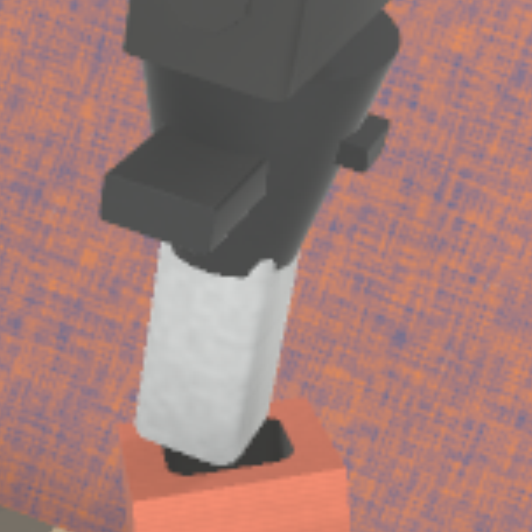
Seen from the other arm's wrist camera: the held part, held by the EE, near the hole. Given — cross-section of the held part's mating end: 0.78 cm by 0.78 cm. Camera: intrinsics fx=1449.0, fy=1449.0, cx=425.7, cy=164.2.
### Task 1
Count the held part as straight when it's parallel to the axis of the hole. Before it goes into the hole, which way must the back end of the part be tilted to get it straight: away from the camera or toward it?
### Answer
The back end must be tilted 18° away from the camera.
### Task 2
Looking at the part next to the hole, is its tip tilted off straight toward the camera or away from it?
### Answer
Its tip is tilted off away from the camera.
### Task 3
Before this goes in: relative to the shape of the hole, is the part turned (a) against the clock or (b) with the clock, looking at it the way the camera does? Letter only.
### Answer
b
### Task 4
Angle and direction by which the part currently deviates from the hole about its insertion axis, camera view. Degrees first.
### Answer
31° clockwise
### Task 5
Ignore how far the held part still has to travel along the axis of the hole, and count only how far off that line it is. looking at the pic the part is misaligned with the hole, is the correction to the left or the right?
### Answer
to the right
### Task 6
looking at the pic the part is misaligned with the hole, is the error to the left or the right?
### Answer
to the left
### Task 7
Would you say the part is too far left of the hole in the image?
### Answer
Yes
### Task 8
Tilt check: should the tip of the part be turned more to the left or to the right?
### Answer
right
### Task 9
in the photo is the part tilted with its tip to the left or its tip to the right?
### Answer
left
